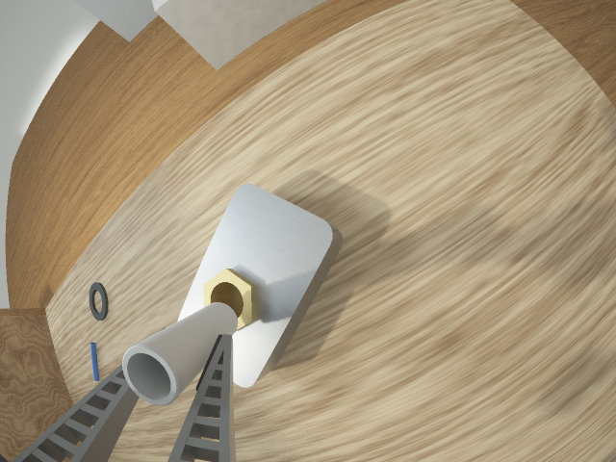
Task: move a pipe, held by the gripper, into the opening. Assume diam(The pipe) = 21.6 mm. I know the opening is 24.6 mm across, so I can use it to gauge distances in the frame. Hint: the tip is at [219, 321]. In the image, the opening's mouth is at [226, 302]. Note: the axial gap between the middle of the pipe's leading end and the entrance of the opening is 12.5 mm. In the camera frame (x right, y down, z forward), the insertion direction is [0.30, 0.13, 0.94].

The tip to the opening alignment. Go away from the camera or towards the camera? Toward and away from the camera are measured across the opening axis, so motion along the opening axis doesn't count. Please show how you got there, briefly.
Tip at [219, 321], opening at [226, 302]
Gap along the axis ≈ 12.5 mm
Pushed straight in, it lands at [231, 317]
Its miss has a component of 1.8 px towards the camera
Scale that way ≈ 1.34 px/mm
Offset = 1.8 / 1.34 = 1.3 mm
So: away
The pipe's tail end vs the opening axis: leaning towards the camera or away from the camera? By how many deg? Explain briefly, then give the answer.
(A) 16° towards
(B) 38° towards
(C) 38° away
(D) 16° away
Tip at [219, 321]
50 mm back along its center line: [180, 351]
If it were straight, that would be at [150, 337]
The difference has a component of 21.1 px towards the camera
At about 1.54 px/mm, that's 21.1 / 1.54 = 13.7 mm
Its tail end leans asin(13.7 / 50) = 16° that way, so its tip points away from the camera
So: A
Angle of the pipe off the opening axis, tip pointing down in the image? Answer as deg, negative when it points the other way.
-9
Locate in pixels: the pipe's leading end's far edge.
[202, 325]
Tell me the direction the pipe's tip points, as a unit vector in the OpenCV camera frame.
[0.00, 0.07, 1.00]
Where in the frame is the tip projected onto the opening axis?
[213, 304]
